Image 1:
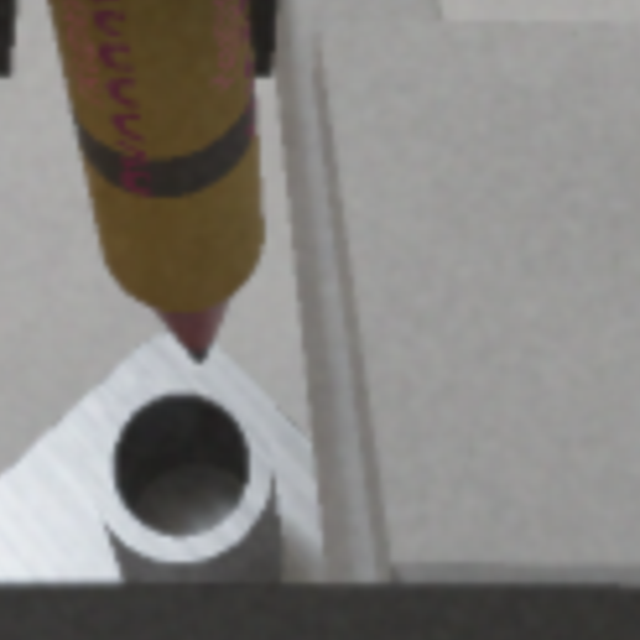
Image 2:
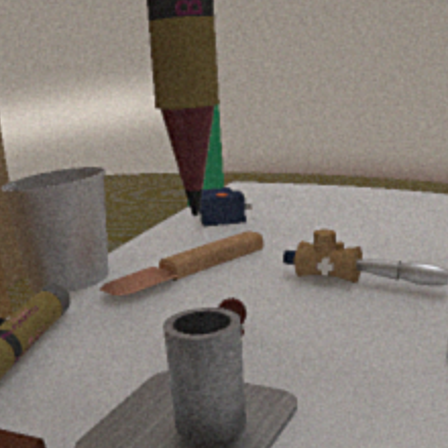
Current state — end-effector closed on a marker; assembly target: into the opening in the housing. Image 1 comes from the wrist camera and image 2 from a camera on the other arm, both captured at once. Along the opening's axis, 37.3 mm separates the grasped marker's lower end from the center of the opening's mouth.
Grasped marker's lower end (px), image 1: (199, 356)
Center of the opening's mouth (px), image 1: (180, 462)
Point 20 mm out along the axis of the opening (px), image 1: (168, 406)
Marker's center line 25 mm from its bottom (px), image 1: (186, 265)
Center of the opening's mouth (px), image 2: (201, 322)
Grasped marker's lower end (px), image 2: (195, 215)
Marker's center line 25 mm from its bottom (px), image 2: (189, 133)
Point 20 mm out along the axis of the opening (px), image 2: (196, 264)
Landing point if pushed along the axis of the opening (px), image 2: (205, 328)
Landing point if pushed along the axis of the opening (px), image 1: (219, 467)
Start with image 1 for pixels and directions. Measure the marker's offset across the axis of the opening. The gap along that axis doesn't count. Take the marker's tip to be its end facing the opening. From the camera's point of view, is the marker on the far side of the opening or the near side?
The near side
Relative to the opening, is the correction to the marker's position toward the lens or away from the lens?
Away from the lens
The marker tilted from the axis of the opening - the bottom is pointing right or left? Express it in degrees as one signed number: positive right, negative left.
-1
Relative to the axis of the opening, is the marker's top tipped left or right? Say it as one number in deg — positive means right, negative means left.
1
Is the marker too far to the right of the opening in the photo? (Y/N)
Y
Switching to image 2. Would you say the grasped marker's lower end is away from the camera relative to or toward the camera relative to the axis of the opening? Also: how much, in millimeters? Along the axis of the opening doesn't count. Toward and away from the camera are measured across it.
5.3 mm toward
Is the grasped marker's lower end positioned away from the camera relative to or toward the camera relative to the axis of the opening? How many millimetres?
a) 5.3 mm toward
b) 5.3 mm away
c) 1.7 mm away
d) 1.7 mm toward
a
